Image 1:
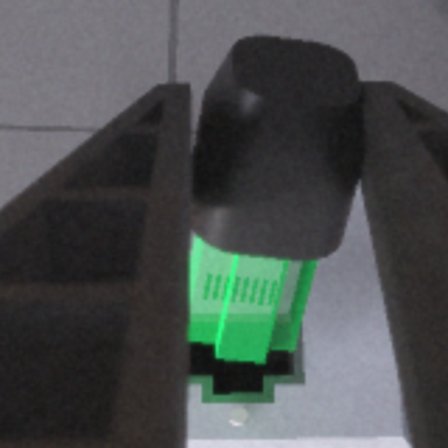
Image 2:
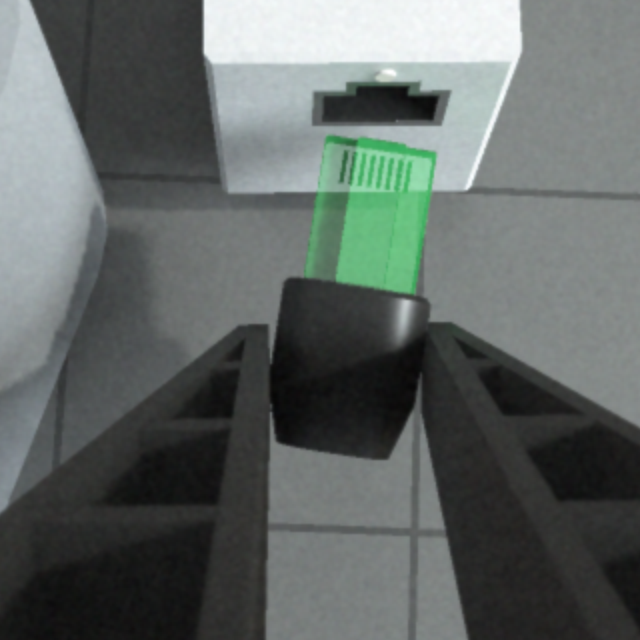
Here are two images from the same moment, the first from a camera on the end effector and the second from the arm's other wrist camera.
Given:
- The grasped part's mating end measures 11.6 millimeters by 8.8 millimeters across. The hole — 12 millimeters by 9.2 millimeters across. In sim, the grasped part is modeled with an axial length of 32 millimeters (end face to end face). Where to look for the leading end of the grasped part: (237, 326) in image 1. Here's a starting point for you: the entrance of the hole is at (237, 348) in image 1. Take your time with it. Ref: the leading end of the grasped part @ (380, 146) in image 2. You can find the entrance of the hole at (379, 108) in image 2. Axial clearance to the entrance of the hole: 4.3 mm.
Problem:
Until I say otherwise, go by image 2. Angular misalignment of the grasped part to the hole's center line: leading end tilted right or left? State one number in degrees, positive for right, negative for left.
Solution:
11
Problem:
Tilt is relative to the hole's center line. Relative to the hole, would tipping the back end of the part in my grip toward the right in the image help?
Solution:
Yes
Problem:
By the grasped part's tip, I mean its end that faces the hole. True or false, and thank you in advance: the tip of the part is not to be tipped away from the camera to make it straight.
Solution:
False
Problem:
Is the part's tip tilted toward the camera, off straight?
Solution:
Yes.
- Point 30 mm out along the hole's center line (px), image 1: (239, 171)
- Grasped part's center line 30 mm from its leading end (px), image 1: (291, 90)
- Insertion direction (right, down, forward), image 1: [0.00, 0.64, 0.77]
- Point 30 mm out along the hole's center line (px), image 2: (386, 386)
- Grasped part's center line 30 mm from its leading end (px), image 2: (335, 428)
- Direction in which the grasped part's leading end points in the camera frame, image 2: [0.16, -0.99, -0.05]
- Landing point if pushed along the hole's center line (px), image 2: (379, 108)
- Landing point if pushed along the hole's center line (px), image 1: (237, 348)
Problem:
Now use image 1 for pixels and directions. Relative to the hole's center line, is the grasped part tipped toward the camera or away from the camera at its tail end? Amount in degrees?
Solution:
Away, 15°
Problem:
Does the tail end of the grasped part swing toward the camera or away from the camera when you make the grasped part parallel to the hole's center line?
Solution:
Toward
